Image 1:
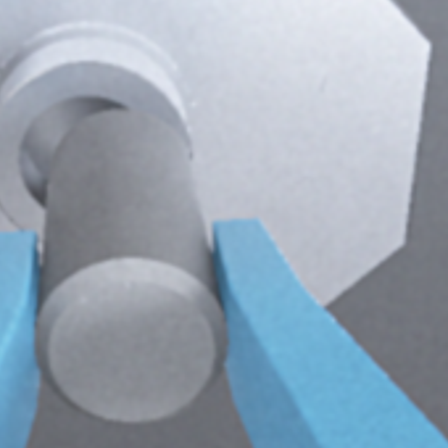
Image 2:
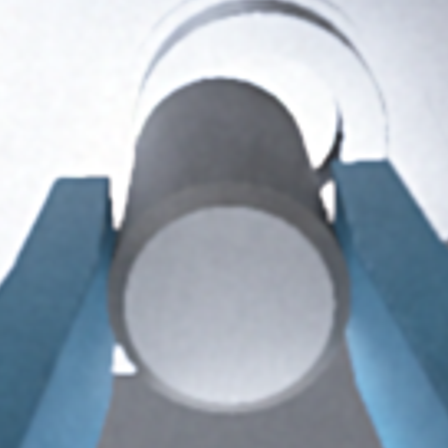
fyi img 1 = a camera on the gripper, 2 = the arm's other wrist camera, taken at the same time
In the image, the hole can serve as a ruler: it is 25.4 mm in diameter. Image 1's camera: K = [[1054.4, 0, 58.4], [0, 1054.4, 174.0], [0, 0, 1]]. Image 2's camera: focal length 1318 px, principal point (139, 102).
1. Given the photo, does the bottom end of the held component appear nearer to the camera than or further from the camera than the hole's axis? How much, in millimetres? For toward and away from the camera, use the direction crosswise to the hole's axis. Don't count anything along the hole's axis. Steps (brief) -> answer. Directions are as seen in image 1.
Image 1: tip at (120, 171), hole at (87, 161)
Image 2: tip at (220, 157), hole at (259, 138)
Let g be the gap along the axis, d the offset away from image 1's camera, and s the offset to the right in image 1
s ≈ 5.9 mm
In image 1 it looks 1.8 mm out along the axis: 0.39 g + 0.92 d - 0.04 s = 1.8
In image 2 it looks 1.7 mm out along the axis: 0.26 g - 0.95 d - 0.15 s = 1.7
Solving: g = 7.1 mm, d = -0.8 mm
Answer: 0.8 mm nearer
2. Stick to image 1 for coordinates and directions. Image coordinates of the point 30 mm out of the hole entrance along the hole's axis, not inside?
(86, 234)
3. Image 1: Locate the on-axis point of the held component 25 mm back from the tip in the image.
(124, 236)
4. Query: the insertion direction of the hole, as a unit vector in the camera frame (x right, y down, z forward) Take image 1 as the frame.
[0.03, -0.40, 0.92]
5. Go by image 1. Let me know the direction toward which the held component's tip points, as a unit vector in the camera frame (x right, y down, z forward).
[0.03, -0.40, 0.92]
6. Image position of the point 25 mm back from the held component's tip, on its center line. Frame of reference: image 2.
(223, 209)
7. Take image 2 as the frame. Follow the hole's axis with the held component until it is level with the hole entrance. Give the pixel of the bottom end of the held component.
(219, 144)
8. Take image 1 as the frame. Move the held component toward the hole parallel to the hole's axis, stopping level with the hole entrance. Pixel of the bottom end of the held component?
(119, 156)
